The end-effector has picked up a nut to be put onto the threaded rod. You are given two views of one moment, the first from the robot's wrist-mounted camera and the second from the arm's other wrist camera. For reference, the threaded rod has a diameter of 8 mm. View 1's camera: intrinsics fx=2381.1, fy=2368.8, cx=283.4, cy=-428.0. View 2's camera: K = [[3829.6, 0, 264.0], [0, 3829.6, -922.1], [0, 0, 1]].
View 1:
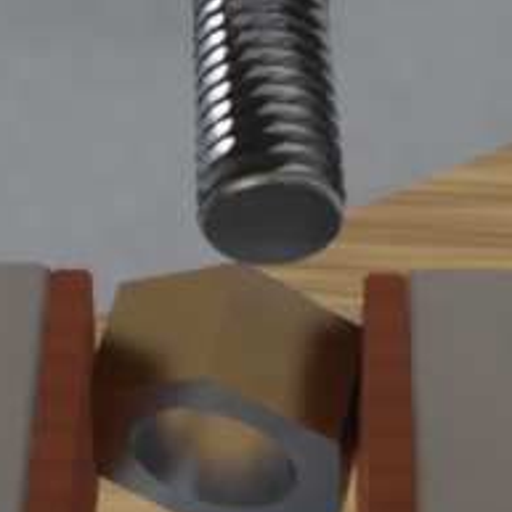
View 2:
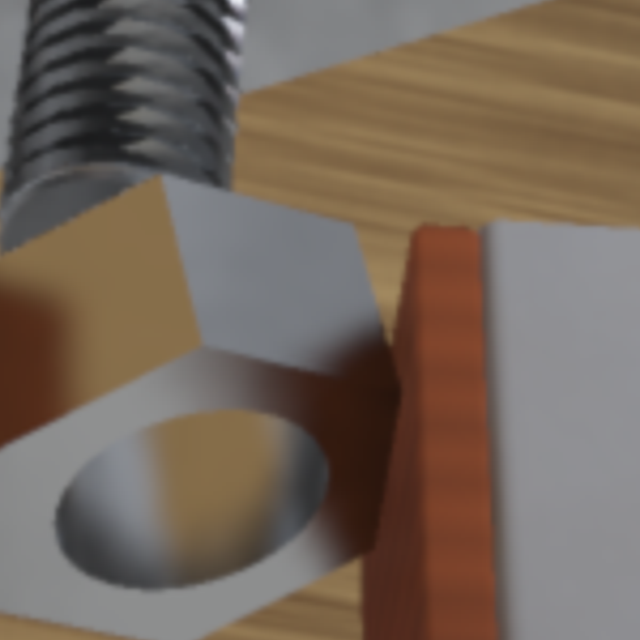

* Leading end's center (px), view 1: [245, 341]
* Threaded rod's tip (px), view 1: [272, 224]
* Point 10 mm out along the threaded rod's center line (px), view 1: [281, 395]
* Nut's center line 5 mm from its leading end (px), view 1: [221, 427]
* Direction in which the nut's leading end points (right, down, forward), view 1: [0.23, -0.62, 0.75]
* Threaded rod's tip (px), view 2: [108, 252]
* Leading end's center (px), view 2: [149, 321]
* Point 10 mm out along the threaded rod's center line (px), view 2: [78, 508]
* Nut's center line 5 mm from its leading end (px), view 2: [180, 452]
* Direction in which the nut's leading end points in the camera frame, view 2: [-0.21, -0.55, 0.81]
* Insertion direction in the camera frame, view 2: [0.06, -0.55, 0.83]
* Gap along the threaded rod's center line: 0.5 cm
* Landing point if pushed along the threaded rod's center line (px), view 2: [162, 198]
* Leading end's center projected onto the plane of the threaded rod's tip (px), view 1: [242, 259]
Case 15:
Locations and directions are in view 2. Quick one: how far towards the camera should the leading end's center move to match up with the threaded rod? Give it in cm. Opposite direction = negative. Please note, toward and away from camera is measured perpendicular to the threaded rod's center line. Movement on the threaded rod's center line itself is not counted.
-0.3
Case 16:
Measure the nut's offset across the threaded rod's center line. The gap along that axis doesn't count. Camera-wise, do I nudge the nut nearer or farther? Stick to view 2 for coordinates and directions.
farther
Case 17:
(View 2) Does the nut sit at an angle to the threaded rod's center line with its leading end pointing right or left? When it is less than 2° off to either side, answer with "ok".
Left
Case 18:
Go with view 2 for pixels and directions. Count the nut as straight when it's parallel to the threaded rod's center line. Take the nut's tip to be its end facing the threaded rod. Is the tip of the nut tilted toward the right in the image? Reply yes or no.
no
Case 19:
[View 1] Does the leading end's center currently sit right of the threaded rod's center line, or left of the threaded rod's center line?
Left
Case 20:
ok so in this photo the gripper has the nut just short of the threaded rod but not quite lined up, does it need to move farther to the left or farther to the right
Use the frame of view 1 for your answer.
farther to the right
